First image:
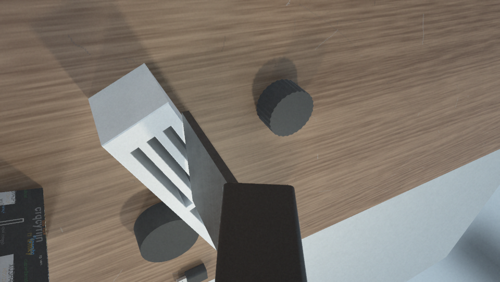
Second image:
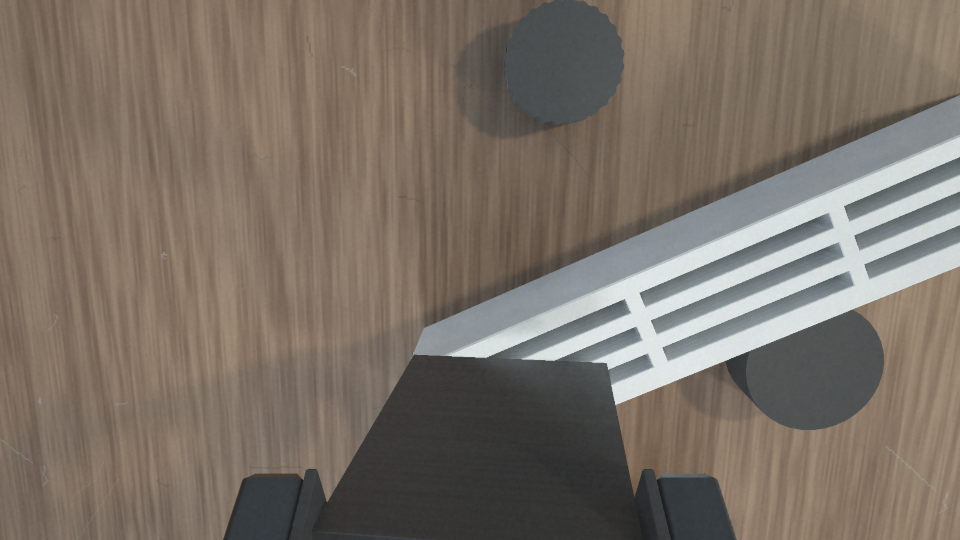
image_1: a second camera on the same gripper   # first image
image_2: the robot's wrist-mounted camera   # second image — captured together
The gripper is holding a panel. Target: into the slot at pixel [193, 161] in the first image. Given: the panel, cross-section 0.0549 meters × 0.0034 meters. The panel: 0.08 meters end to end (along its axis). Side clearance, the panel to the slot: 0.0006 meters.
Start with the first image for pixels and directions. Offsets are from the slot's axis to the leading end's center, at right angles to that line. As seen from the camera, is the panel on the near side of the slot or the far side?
near
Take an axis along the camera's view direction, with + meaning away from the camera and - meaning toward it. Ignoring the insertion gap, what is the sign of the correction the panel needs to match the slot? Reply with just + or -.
+
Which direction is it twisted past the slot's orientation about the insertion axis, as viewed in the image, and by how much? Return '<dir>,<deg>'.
clockwise,24.7
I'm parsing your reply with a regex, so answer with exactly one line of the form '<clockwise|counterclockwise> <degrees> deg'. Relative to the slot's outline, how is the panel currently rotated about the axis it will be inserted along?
clockwise 24.7 deg
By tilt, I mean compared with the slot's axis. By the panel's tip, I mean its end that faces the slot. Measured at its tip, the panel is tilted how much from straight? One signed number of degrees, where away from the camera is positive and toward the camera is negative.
+5.2°
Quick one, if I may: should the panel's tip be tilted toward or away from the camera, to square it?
Toward
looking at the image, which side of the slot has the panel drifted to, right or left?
left
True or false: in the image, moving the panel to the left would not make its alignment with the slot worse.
False
